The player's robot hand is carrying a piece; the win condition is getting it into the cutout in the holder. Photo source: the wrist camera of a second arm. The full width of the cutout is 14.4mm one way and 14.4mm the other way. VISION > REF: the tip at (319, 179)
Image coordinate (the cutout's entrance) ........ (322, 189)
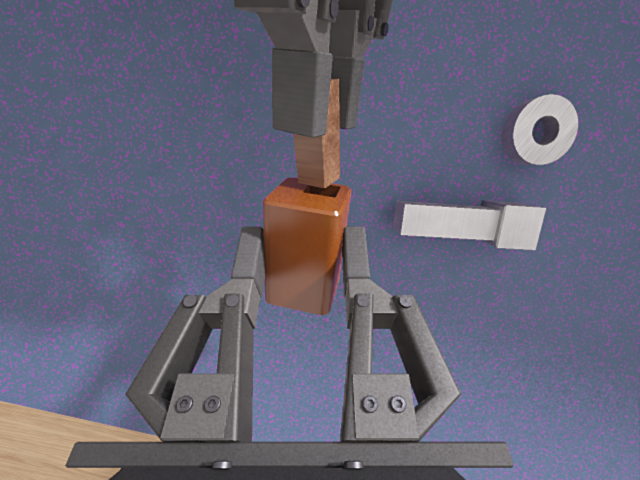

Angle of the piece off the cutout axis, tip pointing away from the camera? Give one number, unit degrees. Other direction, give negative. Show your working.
Tip at (319, 179)
10 mm back along its center line: (318, 157)
If it were straight, that would be at (321, 157)
The difference has a component of 0.4 px nearer to the camera
At about 0.62 px/mm, that's 0.4 / 0.62 = 0.6 mm
Its rear end leans asin(0.6 / 10) = 3° that way, so its tip points further from the camera
Final answer: 3
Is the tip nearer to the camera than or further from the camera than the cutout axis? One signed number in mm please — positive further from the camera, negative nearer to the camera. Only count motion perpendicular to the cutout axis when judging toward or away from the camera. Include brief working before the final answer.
Tip at (319, 179), cutout at (322, 189)
Gap along the axis ≈ 3.2 mm
Pushed straight in, it lands at (318, 186)
Its miss has a component of 2.3 px further from the camera
Scale that way ≈ 0.79 px/mm
Offset = 2.3 / 0.79 = 2.9 mm
Final answer: 2.9
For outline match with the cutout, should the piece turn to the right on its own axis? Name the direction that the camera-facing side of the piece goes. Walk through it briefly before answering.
Across its tip, its midline runs from (306, 177) to (333, 182)
Matched to the cutout, that would run from (304, 179) to (334, 180)
So it's rolled about 19° to the left
Final answer: Yes
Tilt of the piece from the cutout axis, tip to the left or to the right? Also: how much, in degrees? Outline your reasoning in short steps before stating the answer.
Tip at (319, 179)
10 mm back along its center line: (318, 157)
If it were straight, that would be at (321, 157)
The difference has a component of 2.9 px to the left
At about 2.35 px/mm, that's 2.9 / 2.35 = 1.2 mm
Its rear end leans asin(1.2 / 10) = 7° that way, so its tip points to the right
Final answer: 7 degrees right
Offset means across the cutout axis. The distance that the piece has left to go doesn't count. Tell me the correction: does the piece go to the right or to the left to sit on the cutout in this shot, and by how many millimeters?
To the right, 1.7 millimeters
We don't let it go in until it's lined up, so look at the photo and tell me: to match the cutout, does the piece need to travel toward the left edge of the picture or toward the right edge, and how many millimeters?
Toward the right edge, 1.7 mm
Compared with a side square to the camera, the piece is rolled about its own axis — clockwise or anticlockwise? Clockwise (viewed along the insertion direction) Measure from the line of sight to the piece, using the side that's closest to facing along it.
Clockwise
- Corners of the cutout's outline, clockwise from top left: (310, 181), (341, 186), (335, 197), (302, 192)
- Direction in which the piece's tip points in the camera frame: [0.04, 0.83, 0.55]
